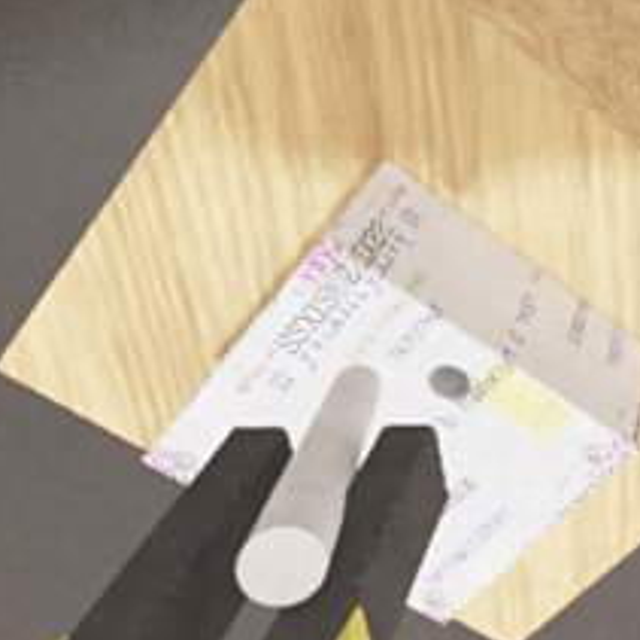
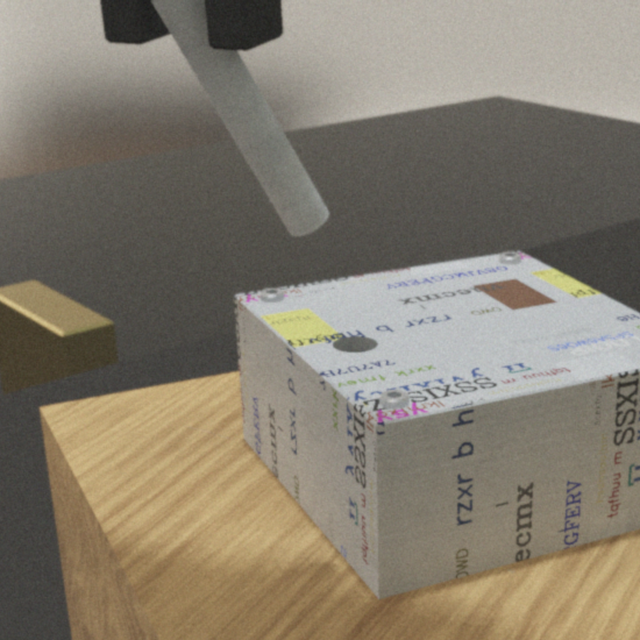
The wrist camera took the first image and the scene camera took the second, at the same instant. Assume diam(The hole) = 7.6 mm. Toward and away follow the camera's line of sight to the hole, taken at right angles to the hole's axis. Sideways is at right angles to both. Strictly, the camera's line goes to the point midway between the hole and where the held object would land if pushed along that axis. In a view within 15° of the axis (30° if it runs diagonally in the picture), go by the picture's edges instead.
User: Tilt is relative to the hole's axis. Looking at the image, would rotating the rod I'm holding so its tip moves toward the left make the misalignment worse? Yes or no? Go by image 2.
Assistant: No
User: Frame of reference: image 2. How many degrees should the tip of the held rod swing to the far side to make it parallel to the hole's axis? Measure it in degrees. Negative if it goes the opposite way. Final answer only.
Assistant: -14
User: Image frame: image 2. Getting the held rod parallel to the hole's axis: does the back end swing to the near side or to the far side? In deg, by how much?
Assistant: far side, 14 degrees
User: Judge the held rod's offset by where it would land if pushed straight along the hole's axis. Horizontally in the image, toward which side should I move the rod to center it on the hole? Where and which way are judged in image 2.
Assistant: The right.
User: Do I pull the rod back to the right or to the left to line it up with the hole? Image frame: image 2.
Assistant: right
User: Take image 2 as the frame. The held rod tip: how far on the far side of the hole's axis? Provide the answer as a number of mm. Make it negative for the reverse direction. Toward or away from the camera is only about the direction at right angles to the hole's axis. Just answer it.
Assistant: -19
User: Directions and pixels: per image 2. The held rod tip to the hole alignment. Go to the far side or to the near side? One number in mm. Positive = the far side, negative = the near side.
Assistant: 19
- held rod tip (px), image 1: x=357, y=387
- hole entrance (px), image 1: x=449, y=382
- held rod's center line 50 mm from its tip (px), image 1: x=295, y=535
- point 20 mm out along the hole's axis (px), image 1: x=413, y=465
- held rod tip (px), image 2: x=309, y=222
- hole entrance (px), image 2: x=355, y=344
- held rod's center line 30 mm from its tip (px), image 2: x=202, y=38
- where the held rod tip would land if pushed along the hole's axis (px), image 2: x=315, y=390
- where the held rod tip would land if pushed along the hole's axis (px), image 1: x=416, y=282
